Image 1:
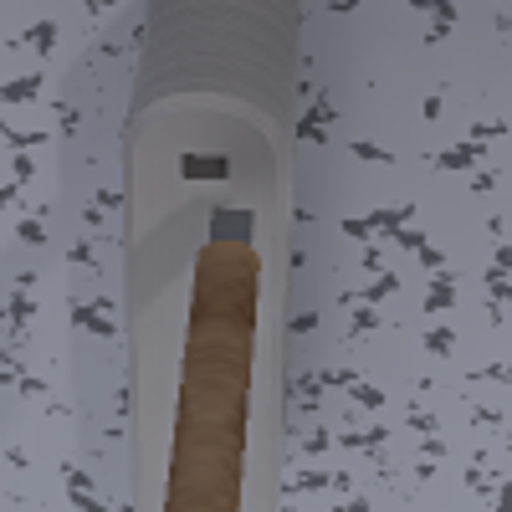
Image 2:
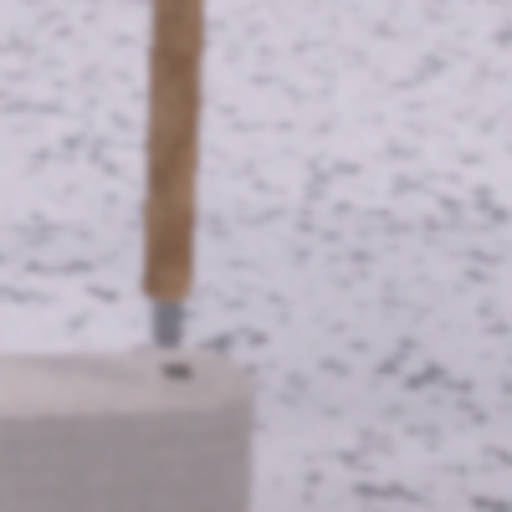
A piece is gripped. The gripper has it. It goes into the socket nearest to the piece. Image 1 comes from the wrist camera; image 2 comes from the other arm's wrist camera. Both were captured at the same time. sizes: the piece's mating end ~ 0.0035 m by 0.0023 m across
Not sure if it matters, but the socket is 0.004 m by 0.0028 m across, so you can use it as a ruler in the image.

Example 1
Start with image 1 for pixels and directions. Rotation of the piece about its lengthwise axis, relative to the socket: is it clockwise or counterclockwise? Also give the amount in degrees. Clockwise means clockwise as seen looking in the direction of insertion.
Unclear from this view: probably between 12° clockwise and 22° counterclockwise. I'd look again from closer, or from another side.

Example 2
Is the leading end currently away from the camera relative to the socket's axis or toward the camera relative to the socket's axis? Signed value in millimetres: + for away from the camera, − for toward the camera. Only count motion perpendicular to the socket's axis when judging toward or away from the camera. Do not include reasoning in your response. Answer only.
1.7

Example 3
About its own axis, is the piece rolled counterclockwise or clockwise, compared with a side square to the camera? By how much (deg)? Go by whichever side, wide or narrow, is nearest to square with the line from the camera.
Unclear from this view: somewhere between 27° clockwise and 14° counterclockwise. I'd look again from closer, or from another side.

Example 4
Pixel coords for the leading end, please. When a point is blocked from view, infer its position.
(233, 218)

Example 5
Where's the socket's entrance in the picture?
(203, 167)

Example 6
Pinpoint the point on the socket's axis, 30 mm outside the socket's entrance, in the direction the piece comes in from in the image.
(168, 442)

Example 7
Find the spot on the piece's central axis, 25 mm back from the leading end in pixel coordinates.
(207, 452)

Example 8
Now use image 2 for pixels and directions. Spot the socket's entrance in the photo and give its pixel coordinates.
(177, 371)

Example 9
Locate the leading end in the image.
(165, 341)

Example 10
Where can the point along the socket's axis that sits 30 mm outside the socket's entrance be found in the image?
(189, 72)

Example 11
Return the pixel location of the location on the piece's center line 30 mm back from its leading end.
(177, 36)

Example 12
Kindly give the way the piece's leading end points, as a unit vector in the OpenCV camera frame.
[-0.06, 0.95, 0.31]

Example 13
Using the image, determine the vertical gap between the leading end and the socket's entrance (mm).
4.2 mm

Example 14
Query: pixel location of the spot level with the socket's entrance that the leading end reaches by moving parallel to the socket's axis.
(163, 382)

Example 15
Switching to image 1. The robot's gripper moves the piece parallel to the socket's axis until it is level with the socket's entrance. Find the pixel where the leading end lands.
(236, 184)
